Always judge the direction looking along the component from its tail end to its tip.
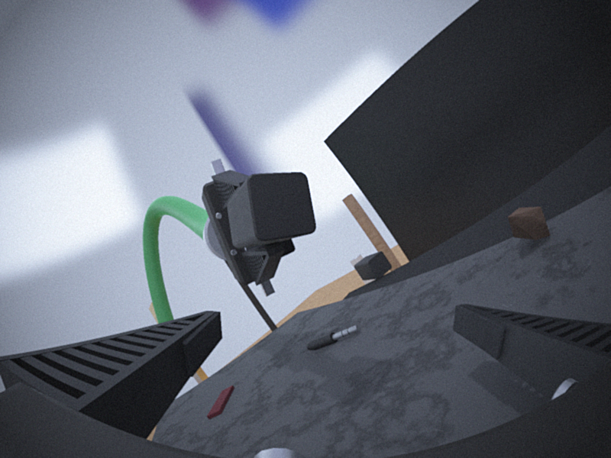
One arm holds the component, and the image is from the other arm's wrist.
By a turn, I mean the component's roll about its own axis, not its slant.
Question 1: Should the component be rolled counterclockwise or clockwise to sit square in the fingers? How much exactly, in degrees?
14 degrees clockwise
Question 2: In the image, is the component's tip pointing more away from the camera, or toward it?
toward
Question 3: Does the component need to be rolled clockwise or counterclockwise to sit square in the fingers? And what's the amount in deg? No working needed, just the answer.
14 degrees clockwise
